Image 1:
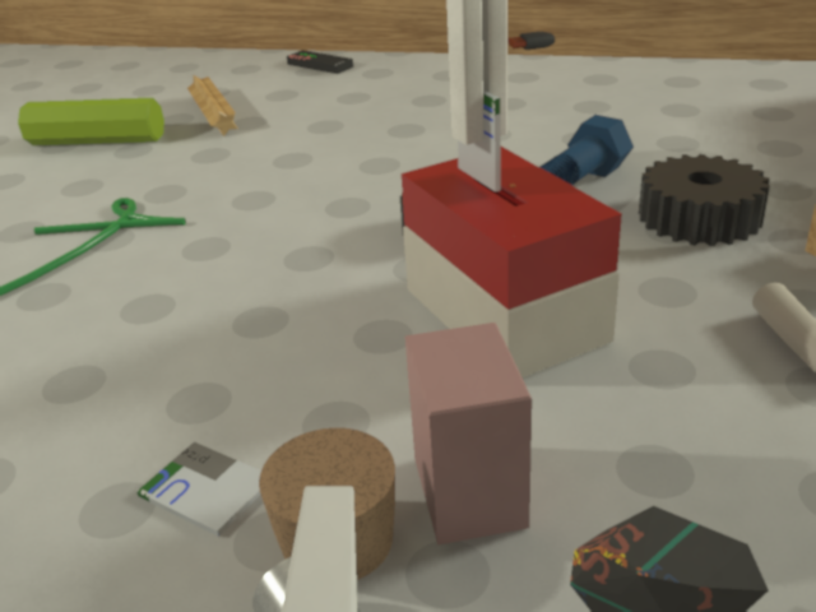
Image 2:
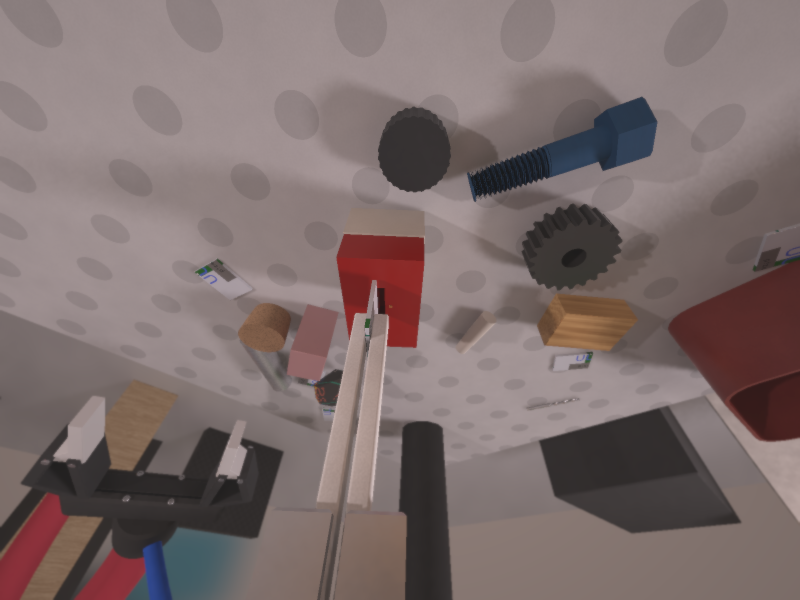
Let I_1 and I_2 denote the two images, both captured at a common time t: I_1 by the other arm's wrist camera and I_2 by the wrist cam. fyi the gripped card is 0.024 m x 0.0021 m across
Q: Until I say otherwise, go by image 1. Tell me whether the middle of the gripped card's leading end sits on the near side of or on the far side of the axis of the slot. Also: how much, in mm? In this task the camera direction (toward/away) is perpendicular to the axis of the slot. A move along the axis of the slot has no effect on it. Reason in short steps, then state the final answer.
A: Image 1: leading end at [479, 179], slot at [499, 190]
Image 2: leading end at [375, 296], slot at [381, 306]
Let g be the gap along the axis, d the offset away from image 1's camera, and s the offset to the right in image 1
s ≈ -6.8 mm
In image 1 it looks 3.9 mm out along the axis: 0.9 g + 0.43 d + 0.01 s = 3.9
In image 2 it looks -4.5 mm out along the axis: 0.72 g - 0.63 d + 0.31 s = -4.5
Solving: g = 1.7 mm, d = 5.7 mm
So: far side, 5.7 mm

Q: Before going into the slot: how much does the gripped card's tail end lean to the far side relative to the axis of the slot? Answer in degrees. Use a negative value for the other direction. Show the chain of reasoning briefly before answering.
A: Leading end at [479, 179]
10 mm back along its center line: [478, 152]
If it were straight, that would be at [478, 152]
The difference has a component of 0.0 px to the near side
At about 1.16 px/mm, that's 0.0 / 1.16 = 0.0 mm
Its tail end leans asin(0.0 / 10) = 0° that way
So: 0
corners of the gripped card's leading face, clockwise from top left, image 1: [458, 168], [463, 166], [500, 190], [495, 192]
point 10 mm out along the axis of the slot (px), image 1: [499, 162]
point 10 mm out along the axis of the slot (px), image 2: [379, 319]
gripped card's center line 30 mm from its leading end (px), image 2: [368, 341]
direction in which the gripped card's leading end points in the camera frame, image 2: [0.03, -0.69, 0.72]
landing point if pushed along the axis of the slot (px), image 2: [375, 294]
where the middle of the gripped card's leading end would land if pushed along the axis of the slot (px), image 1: [479, 183]
